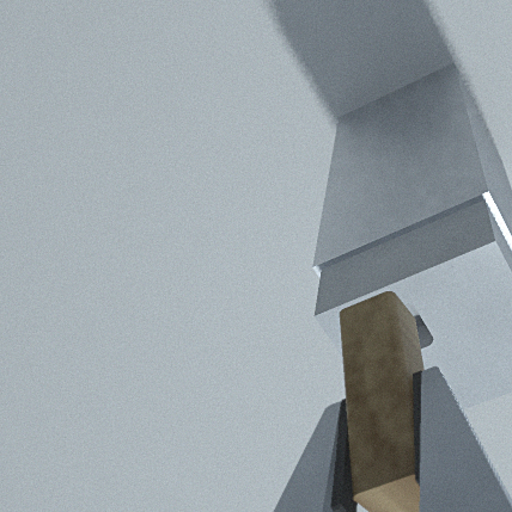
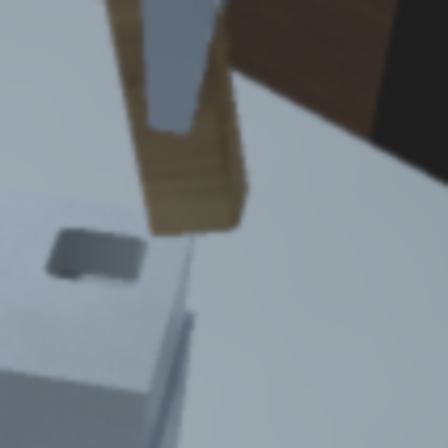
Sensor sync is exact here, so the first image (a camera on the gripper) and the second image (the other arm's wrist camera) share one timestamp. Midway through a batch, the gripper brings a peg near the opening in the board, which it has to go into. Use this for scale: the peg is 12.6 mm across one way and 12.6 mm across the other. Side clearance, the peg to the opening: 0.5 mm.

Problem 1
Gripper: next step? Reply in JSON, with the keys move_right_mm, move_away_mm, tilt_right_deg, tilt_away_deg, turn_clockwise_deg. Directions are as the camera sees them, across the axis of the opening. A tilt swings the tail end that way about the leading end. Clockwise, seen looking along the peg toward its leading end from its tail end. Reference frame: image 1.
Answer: {"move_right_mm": 4.2, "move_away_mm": 13.8, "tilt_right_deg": -7, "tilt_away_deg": -14, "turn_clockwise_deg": 0}
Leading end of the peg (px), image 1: (377,316)
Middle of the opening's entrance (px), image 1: (397,332)
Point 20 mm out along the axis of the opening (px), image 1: (397,397)
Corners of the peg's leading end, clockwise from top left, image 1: (336,311), (391,288), (418,321), (364,343)
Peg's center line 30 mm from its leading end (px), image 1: (395,456)
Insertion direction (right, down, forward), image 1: [0.01, -0.43, 0.90]
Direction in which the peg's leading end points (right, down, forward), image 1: [-0.11, -0.62, 0.77]
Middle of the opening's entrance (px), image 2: (97,257)
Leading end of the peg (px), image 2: (199,210)
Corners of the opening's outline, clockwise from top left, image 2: (60,225), (150,238), (134,290), (41,275)
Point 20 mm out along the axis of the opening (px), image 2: (107,134)
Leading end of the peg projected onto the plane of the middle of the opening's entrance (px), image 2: (190,281)
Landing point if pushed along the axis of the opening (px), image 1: (378,282)
